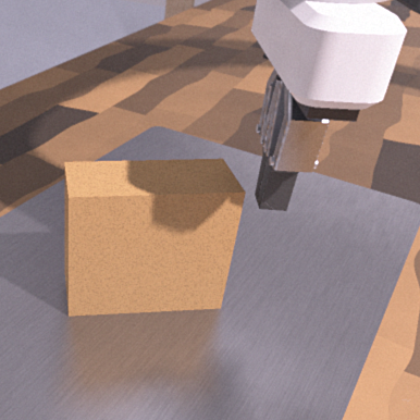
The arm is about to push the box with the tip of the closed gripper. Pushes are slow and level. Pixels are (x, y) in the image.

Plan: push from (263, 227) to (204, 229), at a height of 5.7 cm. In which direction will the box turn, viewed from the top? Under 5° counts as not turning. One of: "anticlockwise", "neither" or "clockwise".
clockwise

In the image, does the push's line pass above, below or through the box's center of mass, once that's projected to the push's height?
Below it

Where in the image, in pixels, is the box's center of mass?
(145, 237)

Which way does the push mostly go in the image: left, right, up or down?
left
